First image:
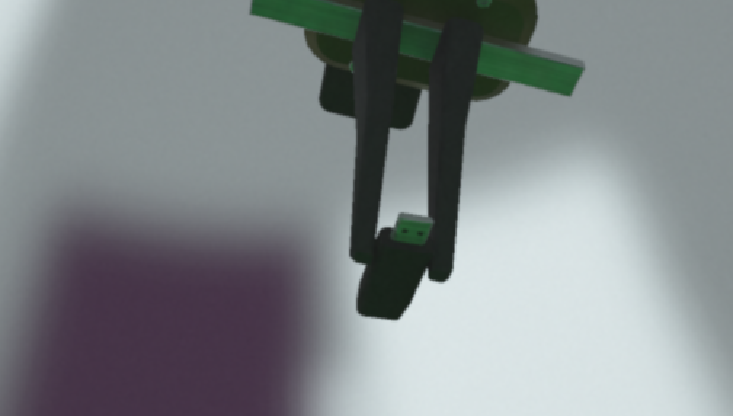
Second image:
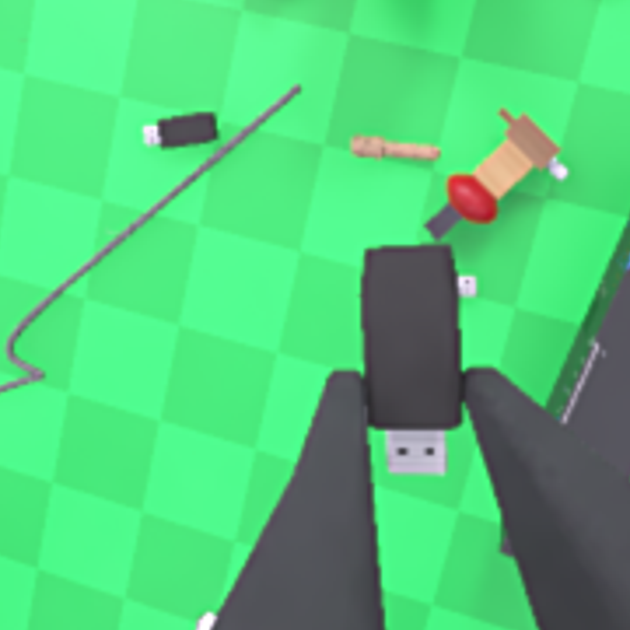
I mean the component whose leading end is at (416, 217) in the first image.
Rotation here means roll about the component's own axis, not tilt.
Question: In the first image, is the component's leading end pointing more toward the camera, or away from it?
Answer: Toward
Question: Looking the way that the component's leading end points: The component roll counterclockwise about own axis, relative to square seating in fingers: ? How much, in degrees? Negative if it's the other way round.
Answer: -8
